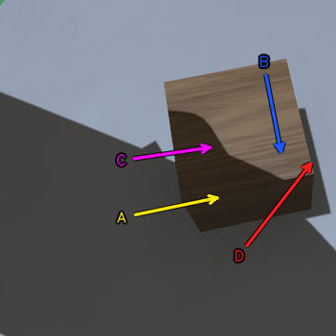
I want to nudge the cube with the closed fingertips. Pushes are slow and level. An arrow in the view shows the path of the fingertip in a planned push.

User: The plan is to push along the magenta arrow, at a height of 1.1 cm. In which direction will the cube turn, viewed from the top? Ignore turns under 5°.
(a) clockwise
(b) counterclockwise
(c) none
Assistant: a
